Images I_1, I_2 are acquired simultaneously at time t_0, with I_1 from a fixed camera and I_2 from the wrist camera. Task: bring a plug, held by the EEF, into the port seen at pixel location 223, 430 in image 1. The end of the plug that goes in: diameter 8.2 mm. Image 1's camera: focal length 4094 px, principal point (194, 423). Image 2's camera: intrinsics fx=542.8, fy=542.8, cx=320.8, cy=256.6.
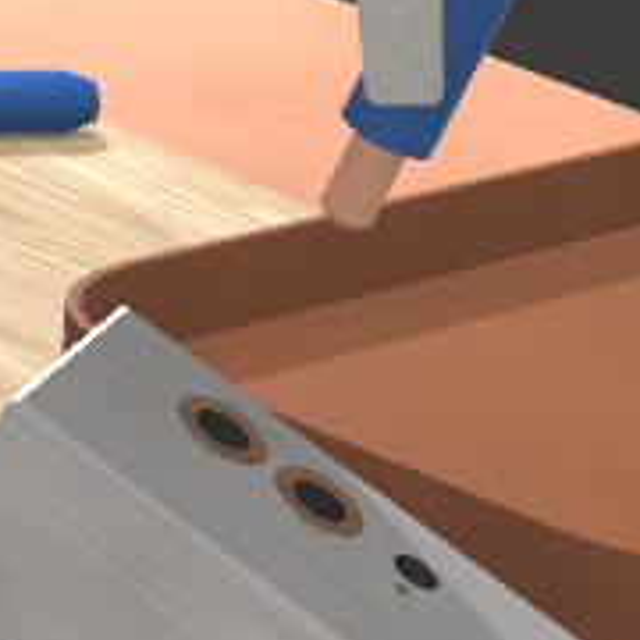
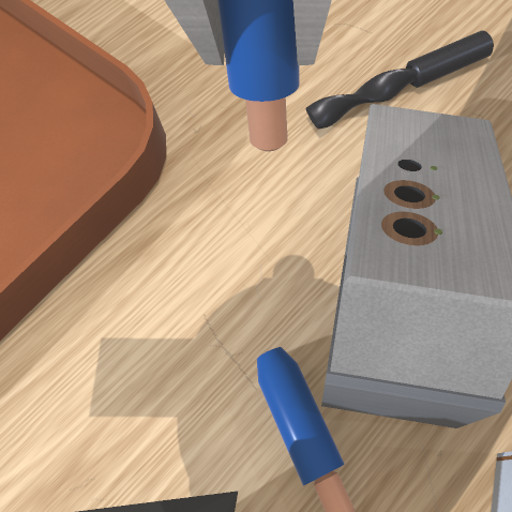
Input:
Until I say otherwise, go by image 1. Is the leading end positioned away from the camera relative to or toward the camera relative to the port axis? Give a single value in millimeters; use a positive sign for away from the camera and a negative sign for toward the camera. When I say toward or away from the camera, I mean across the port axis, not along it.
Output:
35.0
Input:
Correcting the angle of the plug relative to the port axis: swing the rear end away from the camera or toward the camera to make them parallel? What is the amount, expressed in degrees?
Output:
toward, 5°
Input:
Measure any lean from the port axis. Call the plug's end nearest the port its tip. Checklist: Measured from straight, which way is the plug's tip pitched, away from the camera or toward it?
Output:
The tip is pitched 5° toward the camera.
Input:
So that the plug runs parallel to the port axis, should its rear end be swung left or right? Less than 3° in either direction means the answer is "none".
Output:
right
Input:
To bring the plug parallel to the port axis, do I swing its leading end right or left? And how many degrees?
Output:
left, 6°
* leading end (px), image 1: (341, 219)
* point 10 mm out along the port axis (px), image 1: (261, 374)
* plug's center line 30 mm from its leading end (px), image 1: (437, 33)
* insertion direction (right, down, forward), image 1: [-0.50, 0.74, 0.44]
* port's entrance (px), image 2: (409, 228)
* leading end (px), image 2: (269, 144)
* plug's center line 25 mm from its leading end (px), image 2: (259, 28)
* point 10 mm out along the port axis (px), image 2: (417, 193)
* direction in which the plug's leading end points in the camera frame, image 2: [0.00, 0.71, 0.71]
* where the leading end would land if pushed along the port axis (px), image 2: (266, 220)
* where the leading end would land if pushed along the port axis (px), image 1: (267, 328)
